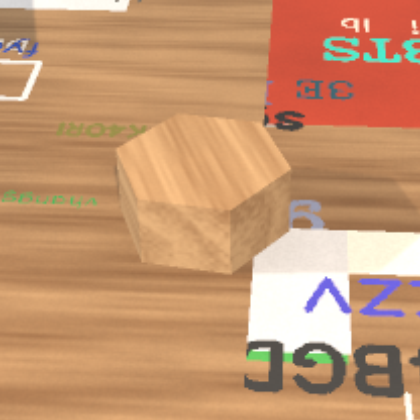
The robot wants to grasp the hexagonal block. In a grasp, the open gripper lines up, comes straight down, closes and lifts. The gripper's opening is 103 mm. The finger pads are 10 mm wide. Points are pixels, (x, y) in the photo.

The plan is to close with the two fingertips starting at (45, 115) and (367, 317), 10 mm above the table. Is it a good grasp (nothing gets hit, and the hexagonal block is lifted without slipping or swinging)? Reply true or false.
true
